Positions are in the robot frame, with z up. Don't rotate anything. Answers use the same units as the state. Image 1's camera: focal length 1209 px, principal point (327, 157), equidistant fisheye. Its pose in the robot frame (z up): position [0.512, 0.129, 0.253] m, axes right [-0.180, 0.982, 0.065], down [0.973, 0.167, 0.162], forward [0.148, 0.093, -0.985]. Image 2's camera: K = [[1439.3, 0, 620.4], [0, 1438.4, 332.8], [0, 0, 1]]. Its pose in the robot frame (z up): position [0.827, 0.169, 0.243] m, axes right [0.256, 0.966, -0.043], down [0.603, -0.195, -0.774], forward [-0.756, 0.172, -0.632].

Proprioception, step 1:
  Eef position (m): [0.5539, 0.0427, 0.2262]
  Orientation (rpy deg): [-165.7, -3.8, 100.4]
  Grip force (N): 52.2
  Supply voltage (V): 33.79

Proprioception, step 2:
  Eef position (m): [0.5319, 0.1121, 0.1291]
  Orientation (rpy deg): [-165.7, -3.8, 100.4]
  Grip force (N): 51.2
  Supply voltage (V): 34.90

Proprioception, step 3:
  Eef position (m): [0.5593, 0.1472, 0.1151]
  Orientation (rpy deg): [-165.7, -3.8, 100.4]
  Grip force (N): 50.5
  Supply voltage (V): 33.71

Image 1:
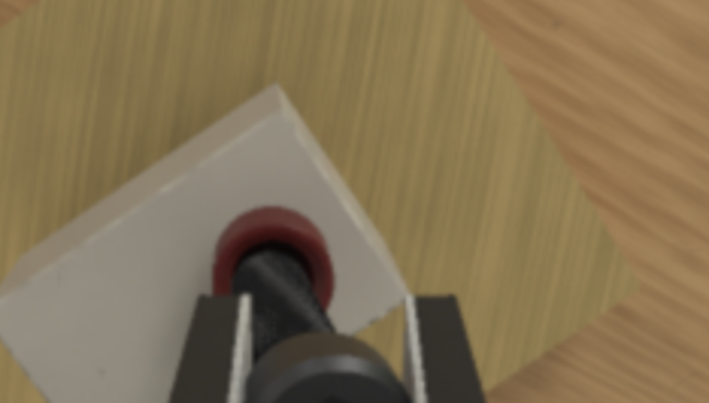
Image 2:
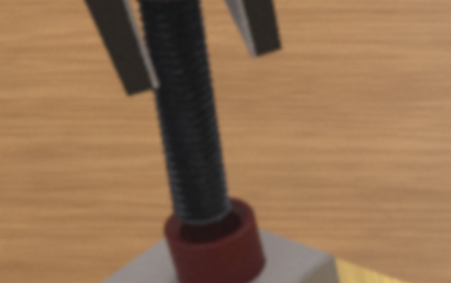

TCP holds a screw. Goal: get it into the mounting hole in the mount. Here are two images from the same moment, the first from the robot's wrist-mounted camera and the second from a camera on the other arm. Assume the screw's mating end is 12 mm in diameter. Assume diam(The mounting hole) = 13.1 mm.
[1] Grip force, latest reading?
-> 50.5 N
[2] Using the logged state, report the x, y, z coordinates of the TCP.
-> [0.5593, 0.1472, 0.1151]
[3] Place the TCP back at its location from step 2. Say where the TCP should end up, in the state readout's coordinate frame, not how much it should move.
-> [0.5319, 0.1121, 0.1291]
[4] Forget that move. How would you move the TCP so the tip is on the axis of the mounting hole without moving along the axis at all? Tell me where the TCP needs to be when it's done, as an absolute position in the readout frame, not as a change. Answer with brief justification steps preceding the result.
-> Now at [0.5593, 0.1472, 0.1151]
Move by [-0.0003, 0.0007, 0.0000]
x: 0.5593 - 0.0003 = 0.5590
y: 0.1472 + 0.0007 = 0.1479
z: 0.1151 + 0.0000 = 0.1151
=> [0.5590, 0.1479, 0.1151]
